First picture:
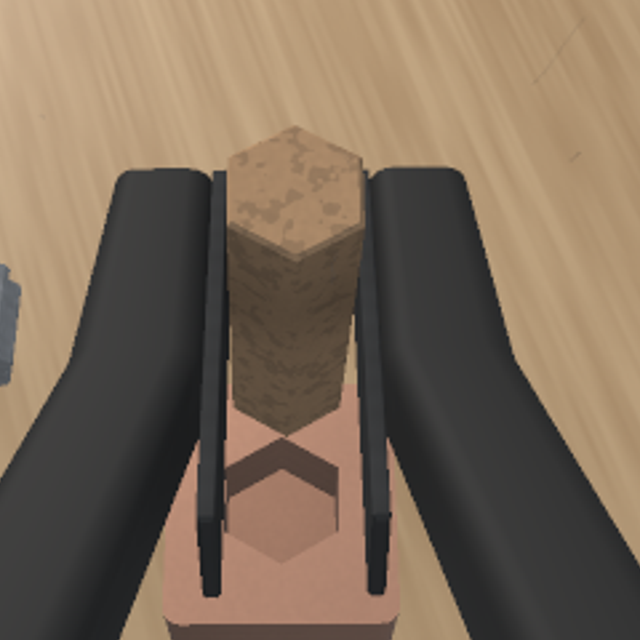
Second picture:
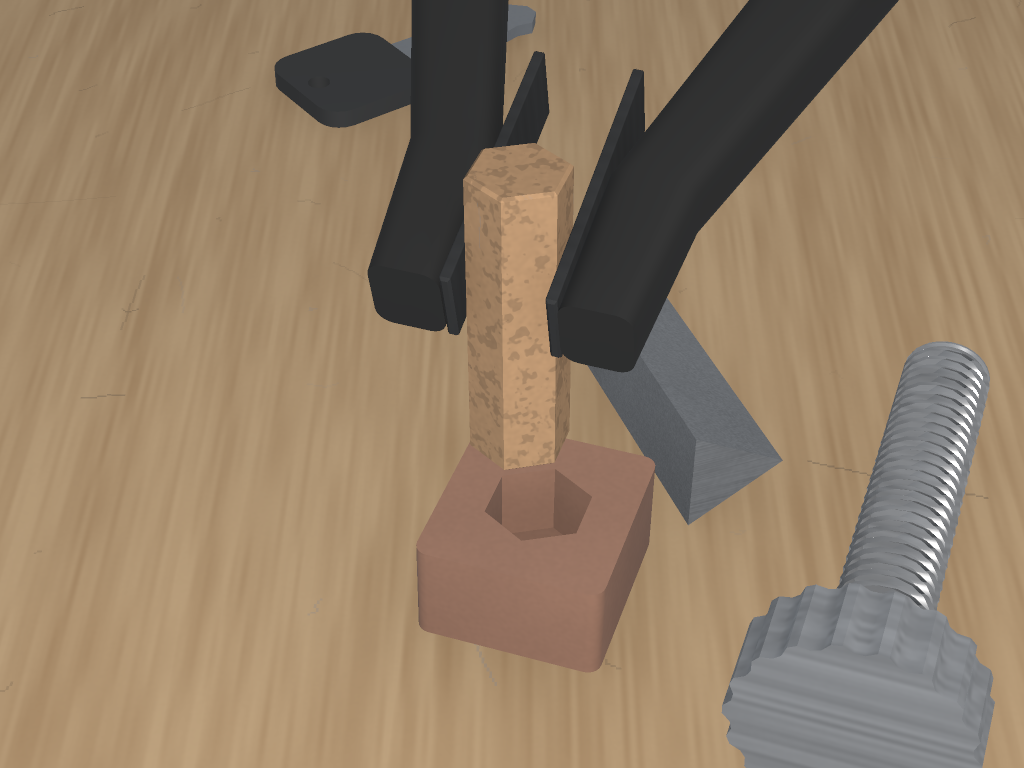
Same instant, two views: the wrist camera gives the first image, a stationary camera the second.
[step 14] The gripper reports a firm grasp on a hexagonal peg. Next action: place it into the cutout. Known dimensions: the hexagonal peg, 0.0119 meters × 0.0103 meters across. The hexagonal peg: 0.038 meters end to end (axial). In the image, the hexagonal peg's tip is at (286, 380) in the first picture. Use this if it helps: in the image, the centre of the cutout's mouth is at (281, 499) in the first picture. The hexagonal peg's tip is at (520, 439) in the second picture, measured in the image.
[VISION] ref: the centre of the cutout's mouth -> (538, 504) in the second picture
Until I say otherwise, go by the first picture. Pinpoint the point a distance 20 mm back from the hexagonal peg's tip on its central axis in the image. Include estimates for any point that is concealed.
(290, 291)

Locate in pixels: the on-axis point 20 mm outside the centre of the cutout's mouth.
(281, 431)

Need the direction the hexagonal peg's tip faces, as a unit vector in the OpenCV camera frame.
[-0.04, 0.49, 0.87]

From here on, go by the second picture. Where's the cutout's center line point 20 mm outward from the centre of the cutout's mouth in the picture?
(541, 381)

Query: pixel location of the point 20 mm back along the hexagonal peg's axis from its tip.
(519, 303)

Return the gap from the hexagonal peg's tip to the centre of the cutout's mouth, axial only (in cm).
1.6 cm

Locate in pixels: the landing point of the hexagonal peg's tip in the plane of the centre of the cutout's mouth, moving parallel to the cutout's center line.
(518, 538)

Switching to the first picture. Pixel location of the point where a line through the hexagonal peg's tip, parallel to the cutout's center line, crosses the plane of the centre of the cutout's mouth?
(286, 438)

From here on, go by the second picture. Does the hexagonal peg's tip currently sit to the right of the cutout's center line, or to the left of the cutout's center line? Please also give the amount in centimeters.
left, 0.2 cm

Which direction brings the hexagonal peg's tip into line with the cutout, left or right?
right

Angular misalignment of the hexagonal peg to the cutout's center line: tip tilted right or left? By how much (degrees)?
right, 1 degree

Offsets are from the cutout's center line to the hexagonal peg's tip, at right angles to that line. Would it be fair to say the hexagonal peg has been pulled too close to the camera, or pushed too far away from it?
pulled

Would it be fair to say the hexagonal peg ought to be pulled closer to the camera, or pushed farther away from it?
pushed

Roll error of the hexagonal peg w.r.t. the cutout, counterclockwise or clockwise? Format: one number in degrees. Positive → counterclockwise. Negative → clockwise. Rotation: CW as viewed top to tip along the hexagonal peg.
0

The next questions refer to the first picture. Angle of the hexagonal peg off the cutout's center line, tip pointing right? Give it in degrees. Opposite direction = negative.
-1

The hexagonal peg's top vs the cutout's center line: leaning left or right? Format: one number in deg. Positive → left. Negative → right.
-1

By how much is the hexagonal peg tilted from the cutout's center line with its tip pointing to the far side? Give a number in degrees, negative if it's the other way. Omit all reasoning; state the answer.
0
